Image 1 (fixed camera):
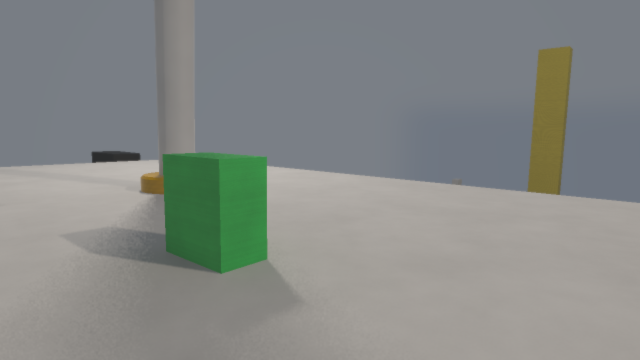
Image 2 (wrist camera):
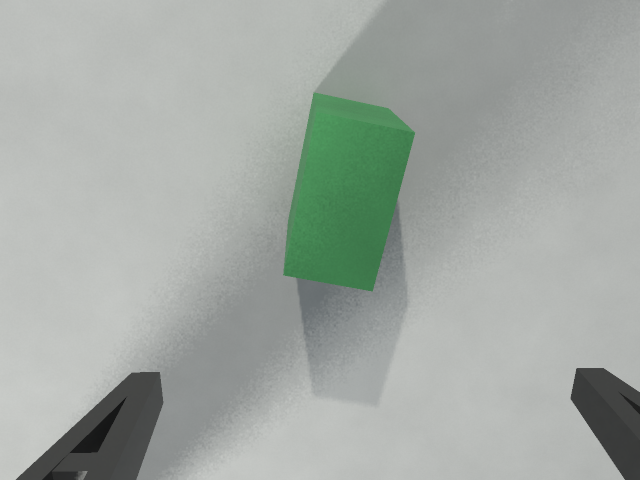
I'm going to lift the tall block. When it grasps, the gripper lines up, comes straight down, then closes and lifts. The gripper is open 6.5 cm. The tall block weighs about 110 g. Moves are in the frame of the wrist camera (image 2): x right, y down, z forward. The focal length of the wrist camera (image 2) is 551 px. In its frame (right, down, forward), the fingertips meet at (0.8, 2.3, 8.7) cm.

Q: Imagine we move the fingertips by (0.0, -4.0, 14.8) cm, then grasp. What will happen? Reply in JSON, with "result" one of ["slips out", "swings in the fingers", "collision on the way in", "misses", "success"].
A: {"result": "success"}
